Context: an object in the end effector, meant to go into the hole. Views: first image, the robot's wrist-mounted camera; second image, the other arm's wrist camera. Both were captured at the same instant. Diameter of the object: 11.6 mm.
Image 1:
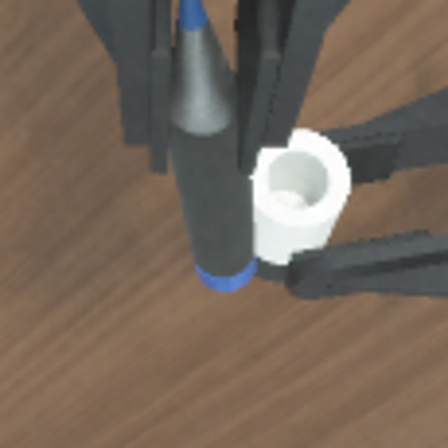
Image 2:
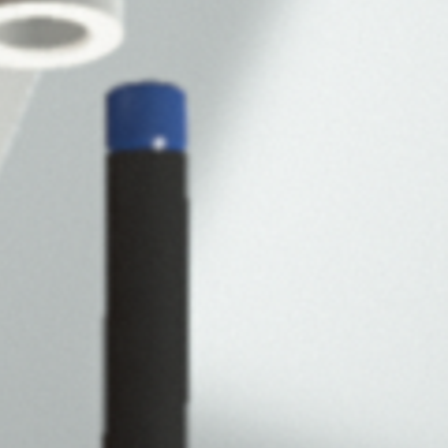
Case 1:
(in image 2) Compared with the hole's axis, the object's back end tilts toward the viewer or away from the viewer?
Away

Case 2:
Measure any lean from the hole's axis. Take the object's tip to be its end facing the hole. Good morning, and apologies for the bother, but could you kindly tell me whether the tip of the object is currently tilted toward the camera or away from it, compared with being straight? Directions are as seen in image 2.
Toward

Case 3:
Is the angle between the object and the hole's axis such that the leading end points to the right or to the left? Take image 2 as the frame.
Right

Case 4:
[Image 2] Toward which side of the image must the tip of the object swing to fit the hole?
Left

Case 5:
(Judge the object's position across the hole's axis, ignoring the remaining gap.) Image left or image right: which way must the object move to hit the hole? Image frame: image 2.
Image left

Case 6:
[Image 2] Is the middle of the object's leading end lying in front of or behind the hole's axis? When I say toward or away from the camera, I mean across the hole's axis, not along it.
Behind

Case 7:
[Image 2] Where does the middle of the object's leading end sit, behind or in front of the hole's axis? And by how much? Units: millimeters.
Behind, 19.2 mm
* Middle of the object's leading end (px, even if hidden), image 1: (225, 264)
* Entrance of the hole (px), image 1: (298, 176)
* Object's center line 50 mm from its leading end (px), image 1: (210, 153)
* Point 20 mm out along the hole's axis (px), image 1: (312, 133)
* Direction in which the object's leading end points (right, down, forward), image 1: [0.12, 0.36, 0.93]
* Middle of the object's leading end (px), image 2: (145, 88)
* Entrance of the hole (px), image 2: (36, 37)
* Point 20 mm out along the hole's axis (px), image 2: (39, 199)
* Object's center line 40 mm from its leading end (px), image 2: (146, 379)
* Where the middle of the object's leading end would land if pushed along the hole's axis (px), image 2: (145, 84)
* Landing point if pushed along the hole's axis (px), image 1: (225, 265)
